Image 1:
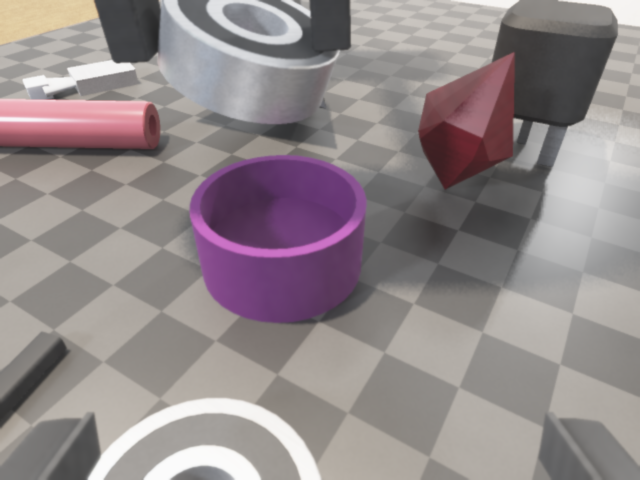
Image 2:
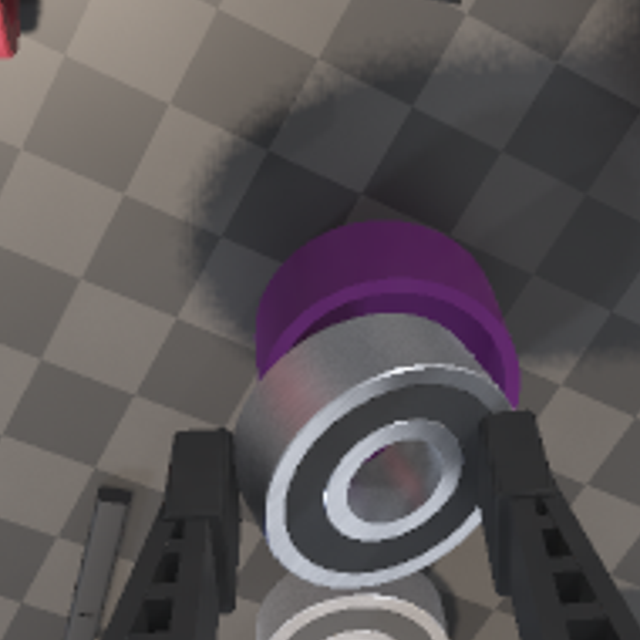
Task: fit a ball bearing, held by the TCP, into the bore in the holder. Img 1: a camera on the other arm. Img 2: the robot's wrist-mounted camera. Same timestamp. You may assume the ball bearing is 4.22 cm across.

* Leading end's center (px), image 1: (244, 74)
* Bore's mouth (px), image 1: (278, 198)
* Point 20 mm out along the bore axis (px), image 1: (274, 132)
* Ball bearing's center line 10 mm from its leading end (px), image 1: (252, 37)
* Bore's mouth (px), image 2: (391, 394)
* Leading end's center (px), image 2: (357, 426)
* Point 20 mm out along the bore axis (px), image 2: (405, 458)
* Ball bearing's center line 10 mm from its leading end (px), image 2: (383, 464)
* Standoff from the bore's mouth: 29 mm
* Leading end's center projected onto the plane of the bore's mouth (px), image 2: (341, 334)
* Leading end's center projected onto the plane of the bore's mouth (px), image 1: (253, 172)
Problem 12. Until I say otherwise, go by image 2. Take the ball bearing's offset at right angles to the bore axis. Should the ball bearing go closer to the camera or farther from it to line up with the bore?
Farther
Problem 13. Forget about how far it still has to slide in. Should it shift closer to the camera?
No
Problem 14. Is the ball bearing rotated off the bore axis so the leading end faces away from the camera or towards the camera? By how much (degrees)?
Towards, 8 degrees
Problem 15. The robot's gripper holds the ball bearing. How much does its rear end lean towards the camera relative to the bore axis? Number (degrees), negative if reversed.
-8
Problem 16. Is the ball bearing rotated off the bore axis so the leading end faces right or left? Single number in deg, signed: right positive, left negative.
-17
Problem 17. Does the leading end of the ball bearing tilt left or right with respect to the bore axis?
Left
